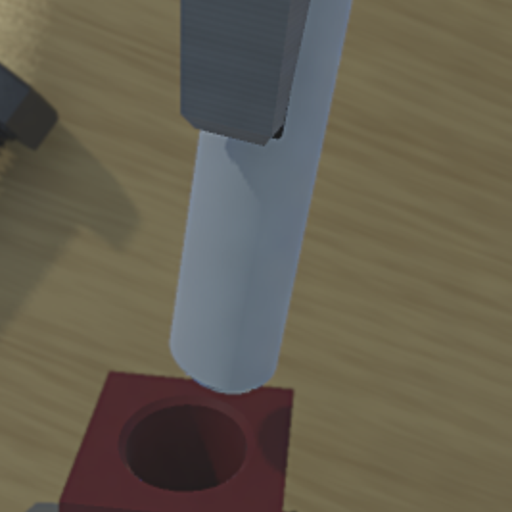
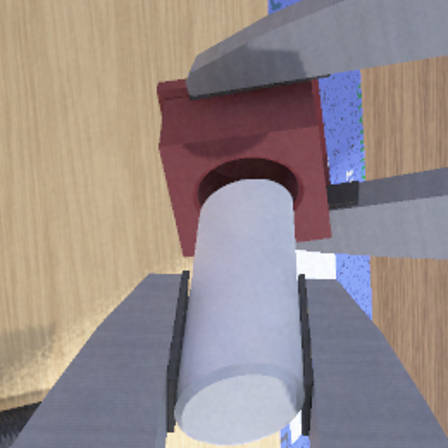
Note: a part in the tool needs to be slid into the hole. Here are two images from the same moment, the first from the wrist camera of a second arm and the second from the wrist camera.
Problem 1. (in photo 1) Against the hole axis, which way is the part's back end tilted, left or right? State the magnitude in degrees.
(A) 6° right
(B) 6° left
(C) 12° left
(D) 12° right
A
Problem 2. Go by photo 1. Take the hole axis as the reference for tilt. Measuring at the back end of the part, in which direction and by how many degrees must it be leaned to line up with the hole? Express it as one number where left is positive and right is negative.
+6°
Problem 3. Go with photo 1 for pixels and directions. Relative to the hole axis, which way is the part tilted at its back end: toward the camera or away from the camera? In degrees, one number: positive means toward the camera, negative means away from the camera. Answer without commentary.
0
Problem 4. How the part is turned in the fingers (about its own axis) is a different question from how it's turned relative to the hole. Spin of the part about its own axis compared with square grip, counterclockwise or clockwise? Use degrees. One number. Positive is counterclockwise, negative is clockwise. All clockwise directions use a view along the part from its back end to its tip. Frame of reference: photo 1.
22
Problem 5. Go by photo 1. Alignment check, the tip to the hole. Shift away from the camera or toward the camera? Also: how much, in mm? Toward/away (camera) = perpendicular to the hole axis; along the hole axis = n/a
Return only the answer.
away, 0.3 mm
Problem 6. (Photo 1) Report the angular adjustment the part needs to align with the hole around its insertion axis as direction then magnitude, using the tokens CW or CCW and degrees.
CW 12
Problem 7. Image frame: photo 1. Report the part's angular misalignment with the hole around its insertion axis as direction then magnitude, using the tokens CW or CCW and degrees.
CCW 12
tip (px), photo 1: (221, 359)
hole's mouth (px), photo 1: (186, 440)
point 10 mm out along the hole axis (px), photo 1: (189, 368)
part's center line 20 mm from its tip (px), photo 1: (250, 195)
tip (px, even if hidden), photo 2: (246, 209)
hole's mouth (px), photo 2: (248, 194)
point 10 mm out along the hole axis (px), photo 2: (249, 221)
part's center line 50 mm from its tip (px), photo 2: (240, 370)
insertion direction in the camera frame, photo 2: [-0.06, -0.55, 0.83]
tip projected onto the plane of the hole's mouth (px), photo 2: (245, 177)
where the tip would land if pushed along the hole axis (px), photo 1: (217, 443)
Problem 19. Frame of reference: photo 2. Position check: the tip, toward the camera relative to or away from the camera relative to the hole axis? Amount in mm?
toward, 3.7 mm
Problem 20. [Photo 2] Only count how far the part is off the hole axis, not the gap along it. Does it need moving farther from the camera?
Yes.
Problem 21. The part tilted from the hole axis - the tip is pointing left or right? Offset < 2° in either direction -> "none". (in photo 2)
none
